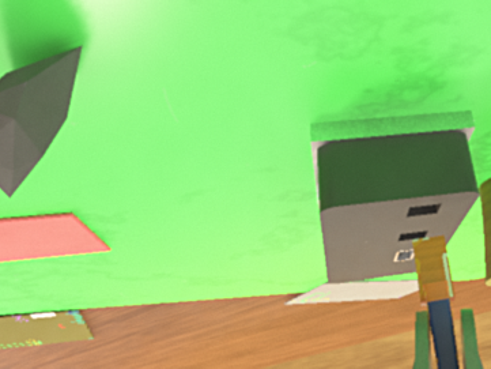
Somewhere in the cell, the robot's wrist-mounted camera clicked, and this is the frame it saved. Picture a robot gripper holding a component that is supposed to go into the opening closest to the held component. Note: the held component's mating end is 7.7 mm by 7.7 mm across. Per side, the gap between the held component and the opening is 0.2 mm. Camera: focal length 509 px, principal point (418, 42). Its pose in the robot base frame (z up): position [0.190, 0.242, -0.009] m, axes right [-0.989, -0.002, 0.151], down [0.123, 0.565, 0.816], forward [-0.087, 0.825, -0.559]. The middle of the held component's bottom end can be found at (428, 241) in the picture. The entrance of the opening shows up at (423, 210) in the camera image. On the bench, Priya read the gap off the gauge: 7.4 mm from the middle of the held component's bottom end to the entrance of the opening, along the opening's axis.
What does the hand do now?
Roll the component 9.0 deg clockwise, as seen from its tail end. Then push it straight in.

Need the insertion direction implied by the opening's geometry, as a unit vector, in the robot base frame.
[0.00, 0.00, -1.00]

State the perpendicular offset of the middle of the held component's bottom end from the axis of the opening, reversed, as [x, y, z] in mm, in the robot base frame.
[0.0, -0.1, 0.0]

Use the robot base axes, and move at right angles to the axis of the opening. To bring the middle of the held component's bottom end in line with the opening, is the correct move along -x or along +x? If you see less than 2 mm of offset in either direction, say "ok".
ok
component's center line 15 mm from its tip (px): (439, 310)
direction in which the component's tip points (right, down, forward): [-0.15, -0.82, 0.56]
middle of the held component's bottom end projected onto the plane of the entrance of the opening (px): (423, 210)
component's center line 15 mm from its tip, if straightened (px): (439, 310)
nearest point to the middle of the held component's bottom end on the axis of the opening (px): (428, 241)
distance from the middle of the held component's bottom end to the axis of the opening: 0.1 mm
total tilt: 0.0 deg
